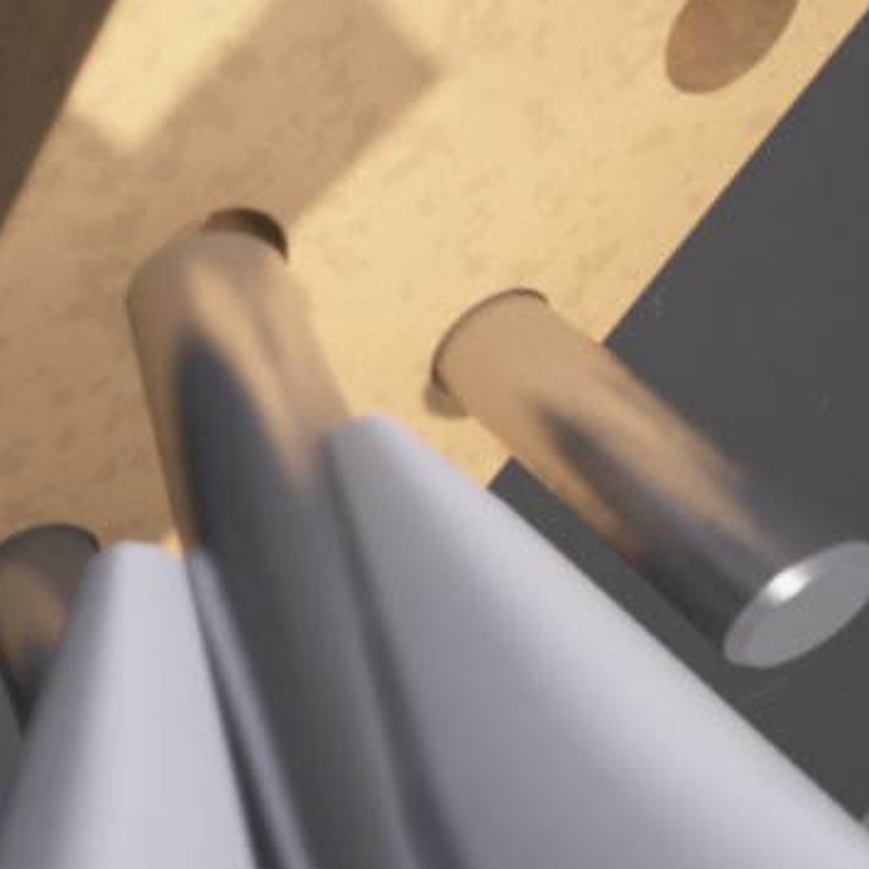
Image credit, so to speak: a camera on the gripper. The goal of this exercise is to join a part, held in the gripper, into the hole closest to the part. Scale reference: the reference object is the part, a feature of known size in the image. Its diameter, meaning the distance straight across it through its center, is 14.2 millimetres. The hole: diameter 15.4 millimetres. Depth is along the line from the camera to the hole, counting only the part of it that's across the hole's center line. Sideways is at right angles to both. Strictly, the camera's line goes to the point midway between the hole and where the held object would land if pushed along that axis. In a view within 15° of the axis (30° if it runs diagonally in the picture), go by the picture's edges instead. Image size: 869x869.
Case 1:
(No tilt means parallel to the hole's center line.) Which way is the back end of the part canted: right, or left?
It's canted left.

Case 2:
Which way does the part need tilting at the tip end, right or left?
Left

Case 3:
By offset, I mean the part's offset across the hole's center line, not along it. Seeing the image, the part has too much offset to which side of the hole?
The left

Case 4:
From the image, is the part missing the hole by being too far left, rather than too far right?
Yes

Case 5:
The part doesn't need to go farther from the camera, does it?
Yes, it does.

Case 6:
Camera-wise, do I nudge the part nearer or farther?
farther
